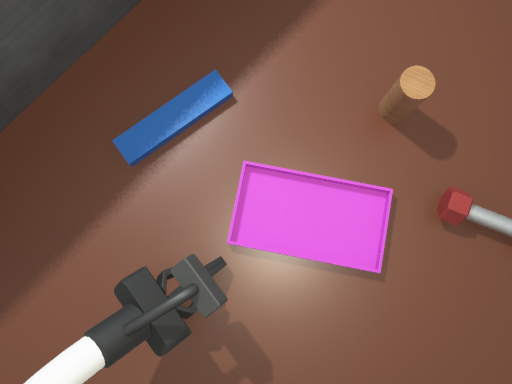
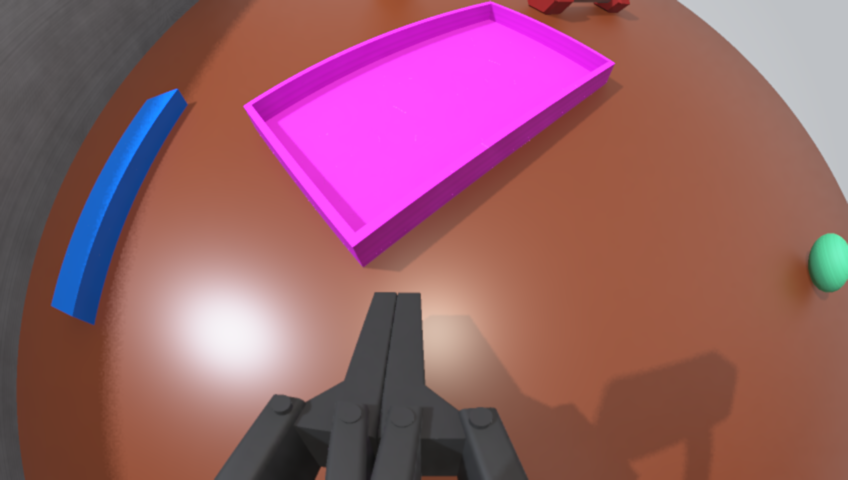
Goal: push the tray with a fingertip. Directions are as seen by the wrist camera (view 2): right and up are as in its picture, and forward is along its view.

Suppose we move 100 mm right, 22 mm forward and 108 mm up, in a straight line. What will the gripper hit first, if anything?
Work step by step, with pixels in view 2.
Path of the gripper's tip: (399, 319) to (606, 78)
Height above the table: 14 mm to 41 mm
Nothing is in the way.
Answer: Nothing

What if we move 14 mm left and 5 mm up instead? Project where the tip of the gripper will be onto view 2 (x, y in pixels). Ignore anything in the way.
(356, 303)

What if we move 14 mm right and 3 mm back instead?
(441, 322)
